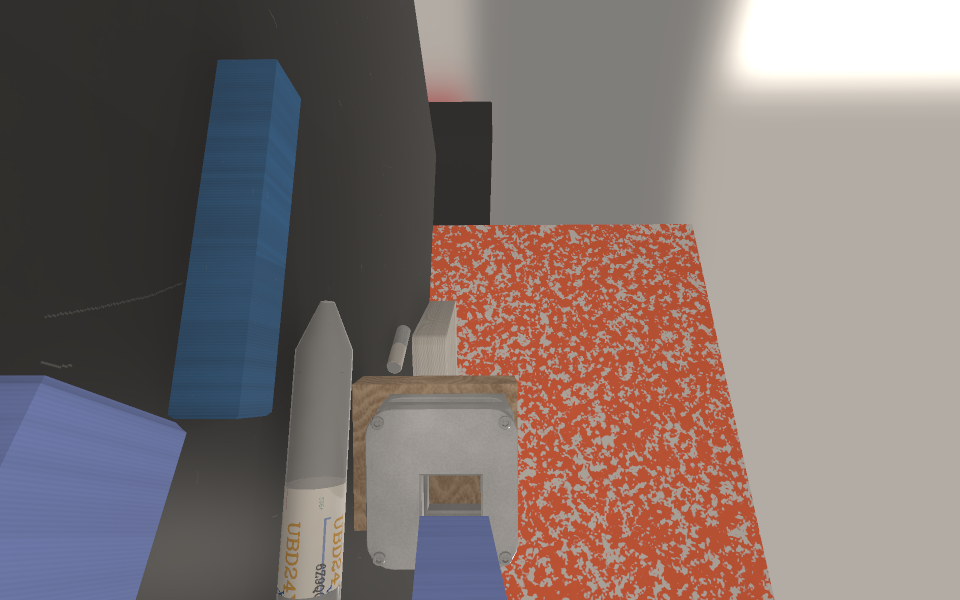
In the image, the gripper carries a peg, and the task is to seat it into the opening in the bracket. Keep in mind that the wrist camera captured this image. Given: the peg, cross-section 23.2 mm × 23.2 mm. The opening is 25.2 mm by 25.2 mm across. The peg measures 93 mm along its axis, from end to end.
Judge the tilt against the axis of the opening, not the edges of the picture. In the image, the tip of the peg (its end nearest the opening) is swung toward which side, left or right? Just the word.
left

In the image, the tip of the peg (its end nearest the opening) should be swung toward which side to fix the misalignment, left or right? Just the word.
right

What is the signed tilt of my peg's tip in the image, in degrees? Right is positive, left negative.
-5.3°

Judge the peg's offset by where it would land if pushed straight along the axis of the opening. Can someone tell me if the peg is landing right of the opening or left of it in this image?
It's landing right of it.

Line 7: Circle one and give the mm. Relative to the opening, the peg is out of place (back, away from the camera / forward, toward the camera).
Forward, toward the camera, 4.7 mm

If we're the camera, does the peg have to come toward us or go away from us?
away from us

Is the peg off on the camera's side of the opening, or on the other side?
the camera's side

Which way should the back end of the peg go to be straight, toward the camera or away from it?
Away from the camera, by 2.1°.

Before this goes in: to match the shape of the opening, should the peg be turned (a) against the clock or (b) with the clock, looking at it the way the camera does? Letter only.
a

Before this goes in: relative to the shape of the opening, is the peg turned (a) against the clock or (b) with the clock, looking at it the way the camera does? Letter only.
b
